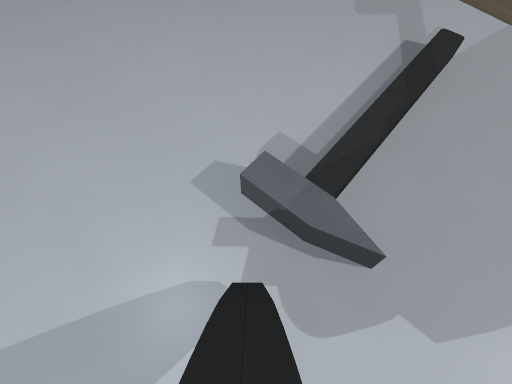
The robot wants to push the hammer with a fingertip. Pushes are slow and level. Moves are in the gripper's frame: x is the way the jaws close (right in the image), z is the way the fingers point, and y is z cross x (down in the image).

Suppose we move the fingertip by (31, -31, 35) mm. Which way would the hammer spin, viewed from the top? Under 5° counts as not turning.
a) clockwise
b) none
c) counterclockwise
b
